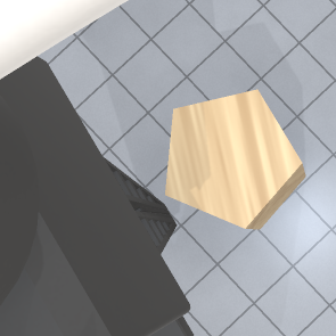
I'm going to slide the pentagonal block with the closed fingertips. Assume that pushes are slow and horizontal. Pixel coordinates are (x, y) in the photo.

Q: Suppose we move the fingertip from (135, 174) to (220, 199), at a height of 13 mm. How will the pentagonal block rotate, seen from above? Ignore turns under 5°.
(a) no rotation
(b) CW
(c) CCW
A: c
